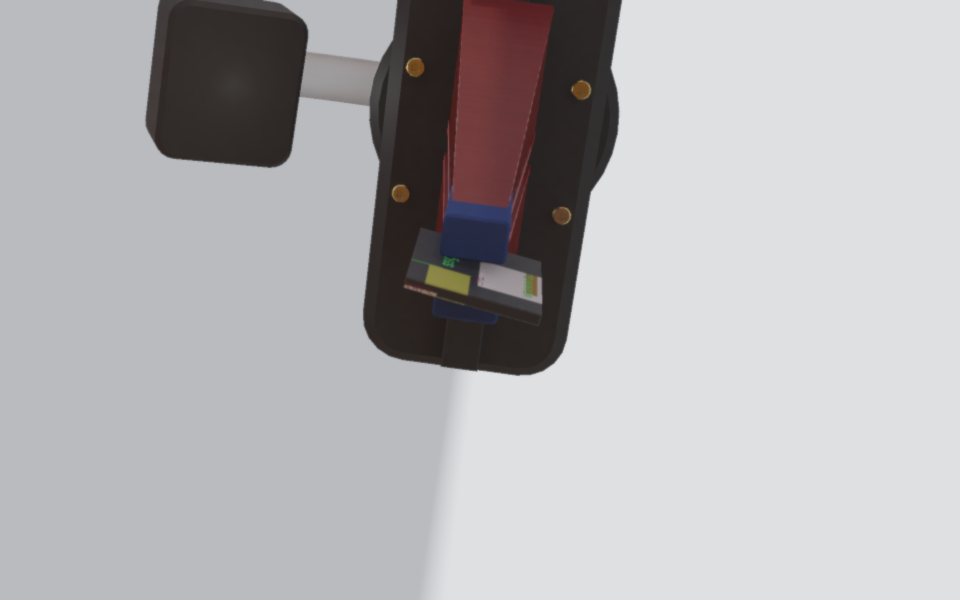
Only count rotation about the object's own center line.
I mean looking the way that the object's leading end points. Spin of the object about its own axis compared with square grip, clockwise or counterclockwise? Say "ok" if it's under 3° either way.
Counterclockwise
